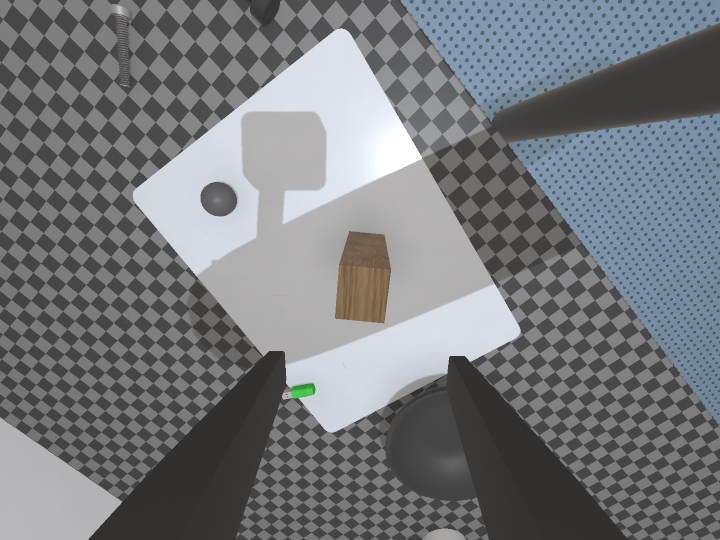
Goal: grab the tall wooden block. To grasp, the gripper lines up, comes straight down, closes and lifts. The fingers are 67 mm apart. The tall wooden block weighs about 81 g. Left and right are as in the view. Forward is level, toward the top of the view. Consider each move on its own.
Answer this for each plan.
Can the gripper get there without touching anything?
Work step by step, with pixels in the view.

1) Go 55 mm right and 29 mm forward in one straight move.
Path of the gripper's tip: (366, 368) to (509, 306)
Height above the table: 191 mm to 191 mm
Nothing is in the way.
Answer: Yes

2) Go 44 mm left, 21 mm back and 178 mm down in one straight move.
Path of the gripper's tip: (366, 368) to (321, 276)
Height above the table: 191 mm to 13 mm
After 88 mm, a finger hits the tall wooden block at (387, 297).
Answer: No

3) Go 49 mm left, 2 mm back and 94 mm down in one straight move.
Path of the gripper's tip: (366, 368) to (295, 290)
Height above the table: 191 mm to 98 mm
After 94 mm, a finger hits the tall wooden block at (351, 288).
Answer: No

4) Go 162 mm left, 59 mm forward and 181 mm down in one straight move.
Path of the gripper's tip: (366, 368) to (185, 188)
Height above the table: 191 mm to 10 mm
After 235 mm, a finger hits the ball at (230, 199).
Answer: No
